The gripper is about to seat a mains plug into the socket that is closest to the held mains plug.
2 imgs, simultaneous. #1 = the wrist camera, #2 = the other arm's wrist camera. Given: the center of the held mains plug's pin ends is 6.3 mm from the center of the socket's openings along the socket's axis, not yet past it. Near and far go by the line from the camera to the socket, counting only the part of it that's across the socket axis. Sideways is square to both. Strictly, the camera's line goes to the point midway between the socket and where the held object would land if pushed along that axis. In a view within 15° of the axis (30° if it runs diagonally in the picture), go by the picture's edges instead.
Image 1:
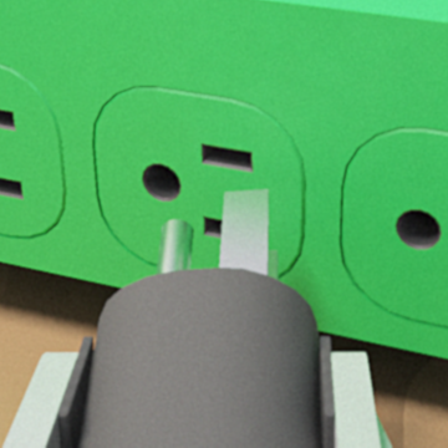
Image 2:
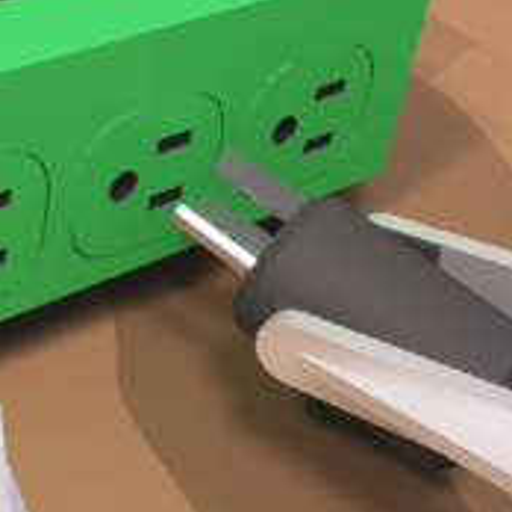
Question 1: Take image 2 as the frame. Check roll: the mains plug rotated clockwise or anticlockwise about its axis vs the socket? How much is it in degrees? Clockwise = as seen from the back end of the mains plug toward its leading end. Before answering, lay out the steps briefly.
Across its leading end, its midline runs from [170, 216] to [217, 172]
Matched to the socket, that would run from [170, 214] to [217, 173]
So it's rolled about 3° anticlockwise
So: anticlockwise, 3°
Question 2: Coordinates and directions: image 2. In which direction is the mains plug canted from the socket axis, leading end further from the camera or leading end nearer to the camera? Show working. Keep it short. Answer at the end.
If it were straight, the mains plug would be seen about 55° from end-on
It's seen about 79° from end-on
Its back end leans 79 - 55 = 24° further from the camera, so its leading end points nearer to the camera
So: nearer
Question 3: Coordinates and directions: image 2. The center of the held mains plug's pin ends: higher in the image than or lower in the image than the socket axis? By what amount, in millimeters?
higher, 3.0 mm
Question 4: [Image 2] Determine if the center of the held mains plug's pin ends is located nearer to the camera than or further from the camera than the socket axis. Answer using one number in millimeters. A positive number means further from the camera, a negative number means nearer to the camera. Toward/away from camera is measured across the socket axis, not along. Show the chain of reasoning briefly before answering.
Image 2: leading end at [194, 193], socket at [148, 177]
Image 1: leading end at [217, 225], socket at [196, 188]
Let g be the gap along the axis, d the offset away from image 2's camera, and s the offset downward in image 2
s ≈ -3.0 mm
In image 2 it looks 8.3 mm out along the axis: 0.8 g + 0.6 d + 0.01 s = 8.3
In image 1 it looks 5.9 mm across the axis (right is positive): 0.99 d - 0.14 s = 5.9
Solving: g = 6.3 mm, d = 5.5 mm
So: +5.5
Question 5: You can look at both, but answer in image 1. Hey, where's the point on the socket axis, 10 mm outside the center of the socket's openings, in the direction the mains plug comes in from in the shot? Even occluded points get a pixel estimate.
[169, 221]
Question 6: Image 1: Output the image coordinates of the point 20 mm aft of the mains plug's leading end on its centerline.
[210, 335]
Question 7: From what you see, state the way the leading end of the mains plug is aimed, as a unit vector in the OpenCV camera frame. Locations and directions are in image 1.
[0.00, -0.64, 0.77]
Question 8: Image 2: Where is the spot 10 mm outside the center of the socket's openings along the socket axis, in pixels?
[183, 206]
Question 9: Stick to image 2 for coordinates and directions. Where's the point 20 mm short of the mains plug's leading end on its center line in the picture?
[284, 259]
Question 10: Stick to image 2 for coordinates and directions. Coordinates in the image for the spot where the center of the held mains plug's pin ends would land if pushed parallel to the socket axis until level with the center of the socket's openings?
[172, 176]
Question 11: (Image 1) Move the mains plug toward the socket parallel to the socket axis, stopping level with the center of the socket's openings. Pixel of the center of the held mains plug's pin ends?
[233, 204]
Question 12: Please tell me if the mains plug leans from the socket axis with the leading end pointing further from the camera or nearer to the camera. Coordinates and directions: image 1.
nearer
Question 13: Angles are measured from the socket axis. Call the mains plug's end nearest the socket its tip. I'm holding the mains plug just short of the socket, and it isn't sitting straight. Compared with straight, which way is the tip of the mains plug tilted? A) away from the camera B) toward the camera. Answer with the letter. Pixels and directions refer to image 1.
B
